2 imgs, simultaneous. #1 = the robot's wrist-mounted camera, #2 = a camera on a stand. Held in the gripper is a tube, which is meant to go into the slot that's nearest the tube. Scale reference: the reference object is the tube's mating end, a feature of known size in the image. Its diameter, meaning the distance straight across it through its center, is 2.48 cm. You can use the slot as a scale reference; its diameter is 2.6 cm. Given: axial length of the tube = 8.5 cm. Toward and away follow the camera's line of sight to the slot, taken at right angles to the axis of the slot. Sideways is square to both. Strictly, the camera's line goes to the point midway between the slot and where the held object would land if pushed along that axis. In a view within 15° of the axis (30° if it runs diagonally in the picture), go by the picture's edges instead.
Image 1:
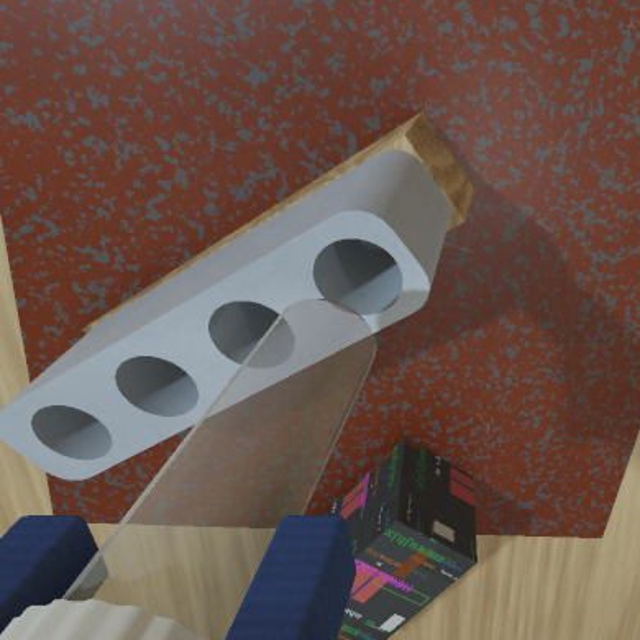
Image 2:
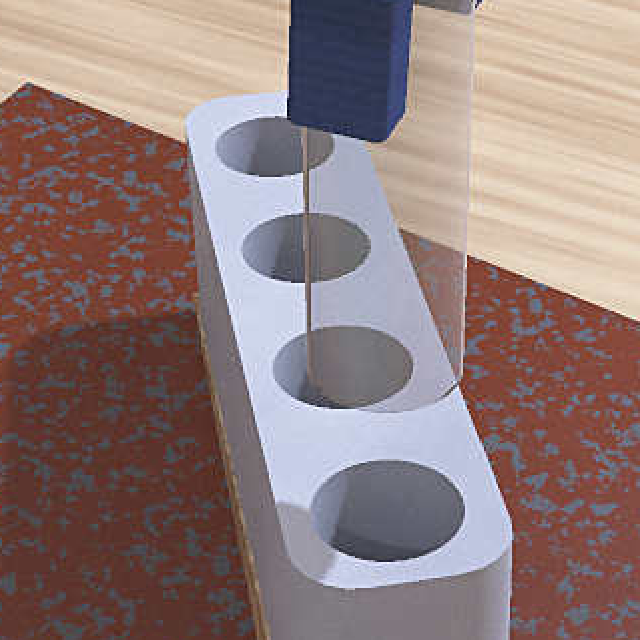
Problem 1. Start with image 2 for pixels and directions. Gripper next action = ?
Tilt the tube's rear end 3° nearer to the camera, pivoting on its tip. Then guide it straight in.
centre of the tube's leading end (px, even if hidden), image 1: [327, 338]
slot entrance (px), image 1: [358, 278]
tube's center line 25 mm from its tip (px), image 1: [283, 412]
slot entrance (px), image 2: [387, 509]
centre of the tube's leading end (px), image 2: [385, 373]
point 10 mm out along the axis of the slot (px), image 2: [386, 462]
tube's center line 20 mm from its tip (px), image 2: [386, 264]
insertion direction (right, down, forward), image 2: [0.00, 0.80, 0.60]
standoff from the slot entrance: 28.2 mm
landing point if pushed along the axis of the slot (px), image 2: [387, 509]
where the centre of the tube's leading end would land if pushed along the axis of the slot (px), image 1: [358, 278]
